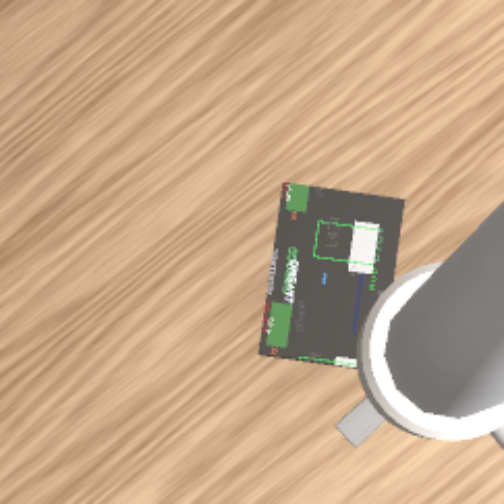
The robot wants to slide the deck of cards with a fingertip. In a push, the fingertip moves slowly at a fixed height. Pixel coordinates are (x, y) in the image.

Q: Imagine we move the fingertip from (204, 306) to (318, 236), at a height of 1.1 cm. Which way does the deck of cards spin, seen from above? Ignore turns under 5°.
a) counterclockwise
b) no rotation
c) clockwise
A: c
